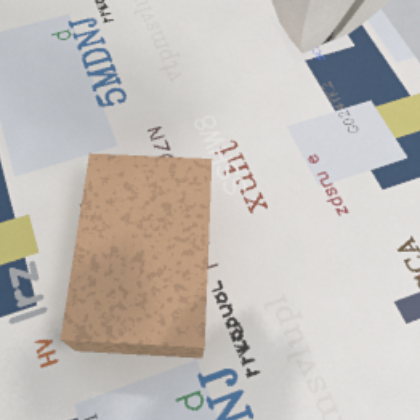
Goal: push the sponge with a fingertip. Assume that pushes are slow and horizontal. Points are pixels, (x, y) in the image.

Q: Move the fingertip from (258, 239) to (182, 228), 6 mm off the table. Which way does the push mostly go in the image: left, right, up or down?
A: left

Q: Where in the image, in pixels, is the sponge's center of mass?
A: (144, 253)

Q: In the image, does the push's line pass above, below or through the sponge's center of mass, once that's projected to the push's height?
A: Above it

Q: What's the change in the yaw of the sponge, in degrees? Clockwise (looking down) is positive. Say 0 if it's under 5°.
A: -26
